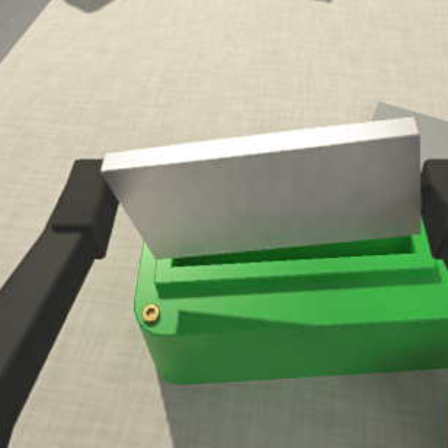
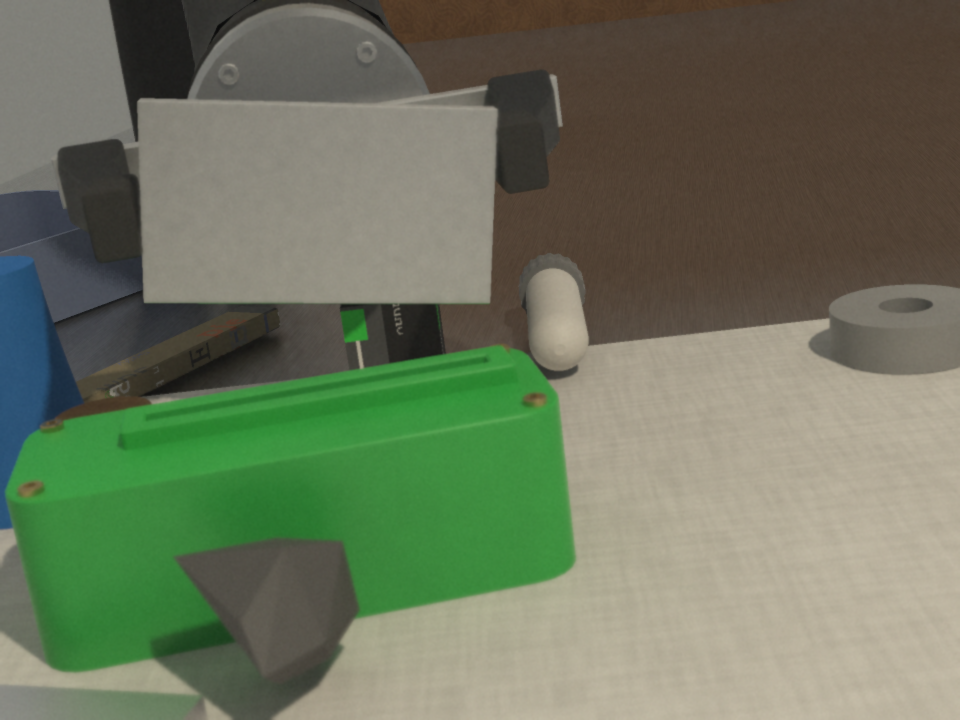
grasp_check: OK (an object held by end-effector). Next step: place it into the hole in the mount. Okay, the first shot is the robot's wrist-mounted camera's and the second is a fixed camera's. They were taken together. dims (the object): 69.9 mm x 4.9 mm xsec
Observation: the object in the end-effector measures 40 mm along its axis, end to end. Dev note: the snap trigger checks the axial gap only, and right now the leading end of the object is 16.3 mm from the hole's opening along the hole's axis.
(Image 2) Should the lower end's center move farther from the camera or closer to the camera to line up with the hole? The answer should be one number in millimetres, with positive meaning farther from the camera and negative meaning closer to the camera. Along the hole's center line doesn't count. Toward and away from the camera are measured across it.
-5.7

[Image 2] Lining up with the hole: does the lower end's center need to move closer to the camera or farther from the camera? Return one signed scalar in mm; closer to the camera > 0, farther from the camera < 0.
+5.7

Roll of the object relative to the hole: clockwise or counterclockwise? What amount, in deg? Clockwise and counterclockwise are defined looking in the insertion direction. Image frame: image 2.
3 deg clockwise

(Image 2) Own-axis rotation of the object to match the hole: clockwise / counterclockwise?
counterclockwise

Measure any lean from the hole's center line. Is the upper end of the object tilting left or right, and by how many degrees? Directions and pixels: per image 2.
Right, 9 degrees

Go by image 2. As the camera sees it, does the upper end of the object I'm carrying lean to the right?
Yes

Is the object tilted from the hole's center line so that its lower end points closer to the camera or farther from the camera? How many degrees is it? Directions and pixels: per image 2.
0 deg

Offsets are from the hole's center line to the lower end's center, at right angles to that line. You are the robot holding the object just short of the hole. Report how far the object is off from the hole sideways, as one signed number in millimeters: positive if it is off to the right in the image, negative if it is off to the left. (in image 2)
+2.8 mm

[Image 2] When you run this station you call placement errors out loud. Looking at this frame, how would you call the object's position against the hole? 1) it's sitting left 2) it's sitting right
2
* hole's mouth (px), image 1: (293, 250)
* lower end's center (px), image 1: (284, 238)
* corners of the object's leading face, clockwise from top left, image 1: (159, 242), (416, 217), (421, 234), (155, 260)
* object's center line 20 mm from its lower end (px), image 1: (271, 196)
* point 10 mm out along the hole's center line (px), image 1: (294, 231)
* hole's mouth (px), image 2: (319, 386)
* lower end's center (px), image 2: (319, 300)
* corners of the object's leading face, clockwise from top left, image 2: (146, 297), (486, 298), (489, 304), (143, 303)
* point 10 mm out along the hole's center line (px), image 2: (311, 339)
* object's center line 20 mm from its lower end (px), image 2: (320, 204)
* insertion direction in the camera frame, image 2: [0.12, 0.95, 0.30]
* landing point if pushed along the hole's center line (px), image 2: (331, 375)
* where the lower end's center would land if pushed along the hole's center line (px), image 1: (284, 269)
